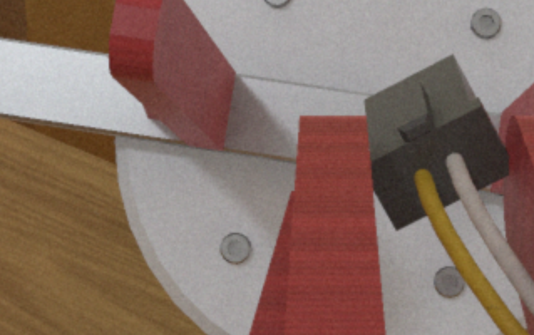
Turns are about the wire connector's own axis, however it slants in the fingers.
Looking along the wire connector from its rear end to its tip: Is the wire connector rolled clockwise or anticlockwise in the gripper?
Anticlockwise
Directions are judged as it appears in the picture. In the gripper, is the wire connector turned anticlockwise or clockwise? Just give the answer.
Anticlockwise
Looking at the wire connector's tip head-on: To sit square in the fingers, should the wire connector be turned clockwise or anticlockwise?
Anticlockwise
